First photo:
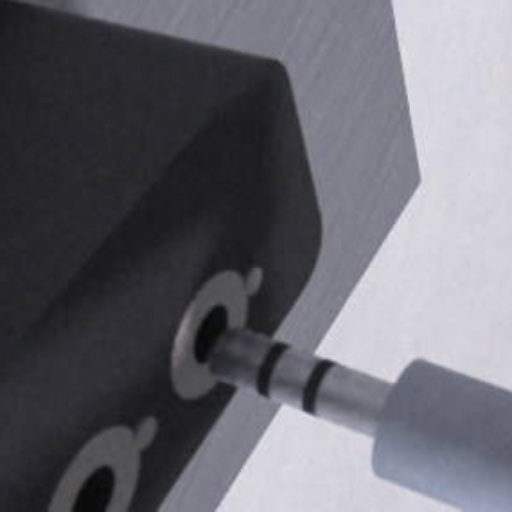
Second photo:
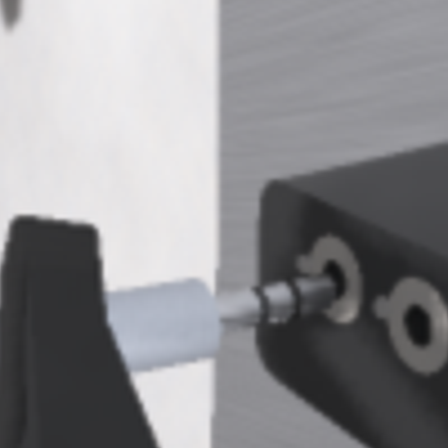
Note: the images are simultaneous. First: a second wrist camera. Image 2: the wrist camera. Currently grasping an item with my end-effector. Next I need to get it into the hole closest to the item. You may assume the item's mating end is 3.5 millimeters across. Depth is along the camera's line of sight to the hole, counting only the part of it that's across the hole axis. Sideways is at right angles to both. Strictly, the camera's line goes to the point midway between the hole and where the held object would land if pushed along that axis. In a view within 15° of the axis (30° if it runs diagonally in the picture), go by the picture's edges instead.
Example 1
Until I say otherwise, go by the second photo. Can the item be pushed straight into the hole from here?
Not yet. Swing the item's back end 2.5 deg away from the camera, pivoting on its leading end. Move the item 0.9 mm up in the image and 0.8 mm away from the camera. Then slide it straight in.
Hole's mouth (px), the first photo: (210, 334)
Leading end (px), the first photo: (218, 348)
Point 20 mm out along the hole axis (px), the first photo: (472, 415)
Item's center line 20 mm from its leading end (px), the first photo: (484, 448)
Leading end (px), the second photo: (328, 290)
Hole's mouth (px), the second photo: (334, 279)
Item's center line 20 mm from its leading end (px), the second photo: (137, 330)
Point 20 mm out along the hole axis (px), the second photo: (144, 325)
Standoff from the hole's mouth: 1.5 mm
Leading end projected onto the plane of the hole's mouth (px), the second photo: (341, 287)
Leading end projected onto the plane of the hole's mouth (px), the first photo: (200, 343)
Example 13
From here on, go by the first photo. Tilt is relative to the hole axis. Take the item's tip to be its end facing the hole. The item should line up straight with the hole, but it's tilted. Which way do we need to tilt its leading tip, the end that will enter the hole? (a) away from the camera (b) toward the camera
a
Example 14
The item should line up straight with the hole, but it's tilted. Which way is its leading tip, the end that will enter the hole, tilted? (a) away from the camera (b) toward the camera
b
